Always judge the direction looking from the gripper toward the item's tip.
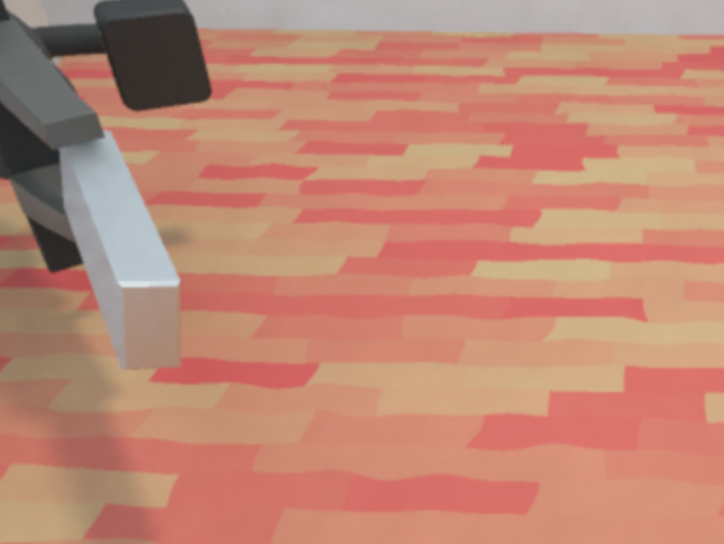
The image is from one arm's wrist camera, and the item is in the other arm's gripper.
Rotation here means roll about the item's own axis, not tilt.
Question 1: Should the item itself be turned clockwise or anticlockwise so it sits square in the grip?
Clockwise
